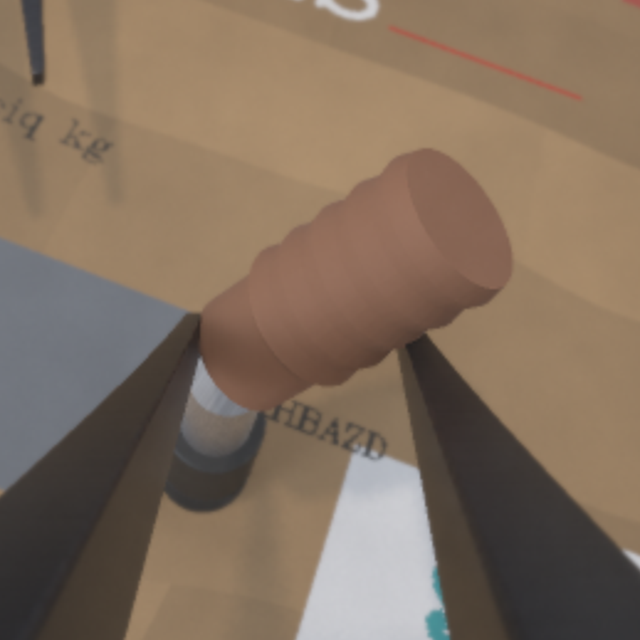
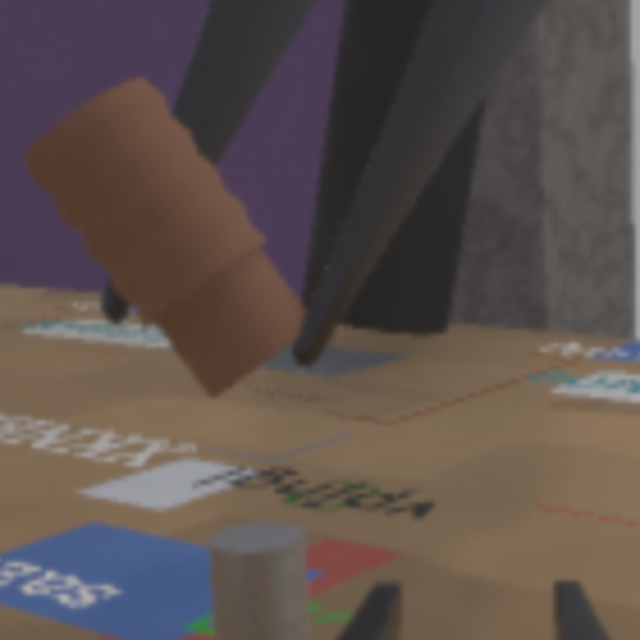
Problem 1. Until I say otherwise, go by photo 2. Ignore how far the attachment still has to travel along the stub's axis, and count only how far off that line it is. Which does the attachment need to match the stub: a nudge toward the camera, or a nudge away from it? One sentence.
It needs a nudge toward the camera.
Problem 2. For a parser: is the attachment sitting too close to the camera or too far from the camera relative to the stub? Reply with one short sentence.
It is too far from the camera.
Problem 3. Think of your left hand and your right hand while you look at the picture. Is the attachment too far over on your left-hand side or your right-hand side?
It's too far over on the right-hand side.
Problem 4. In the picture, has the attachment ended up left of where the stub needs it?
No
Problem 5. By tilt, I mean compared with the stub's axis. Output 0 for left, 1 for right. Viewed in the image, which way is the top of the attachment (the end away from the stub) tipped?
0
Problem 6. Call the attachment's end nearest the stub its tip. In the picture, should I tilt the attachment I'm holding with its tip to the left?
Yes
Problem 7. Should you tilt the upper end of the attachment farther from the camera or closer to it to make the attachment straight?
closer
